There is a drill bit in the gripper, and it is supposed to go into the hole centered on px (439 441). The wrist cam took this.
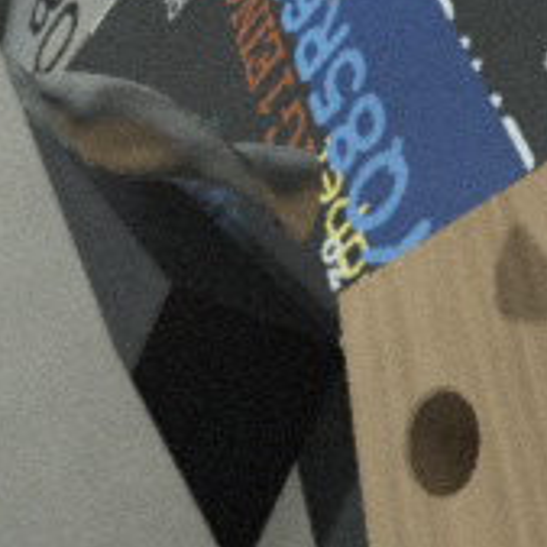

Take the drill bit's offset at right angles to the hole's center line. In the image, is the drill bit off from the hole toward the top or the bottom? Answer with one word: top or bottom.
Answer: top
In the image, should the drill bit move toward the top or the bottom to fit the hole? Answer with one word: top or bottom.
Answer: bottom
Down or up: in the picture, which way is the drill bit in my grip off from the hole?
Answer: up
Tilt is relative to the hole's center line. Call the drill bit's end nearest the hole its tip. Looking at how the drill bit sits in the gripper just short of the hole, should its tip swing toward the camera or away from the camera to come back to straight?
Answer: Its tip should swing 8° toward the camera.
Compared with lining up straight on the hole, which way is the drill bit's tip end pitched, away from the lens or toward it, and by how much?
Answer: Away from the lens, 8°
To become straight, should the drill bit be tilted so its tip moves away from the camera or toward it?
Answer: It should be tilted so its tip moves toward the camera.
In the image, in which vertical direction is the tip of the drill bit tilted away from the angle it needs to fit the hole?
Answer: Up
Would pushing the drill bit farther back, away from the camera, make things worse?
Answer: Yes
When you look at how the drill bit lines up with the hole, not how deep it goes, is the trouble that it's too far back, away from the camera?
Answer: Yes
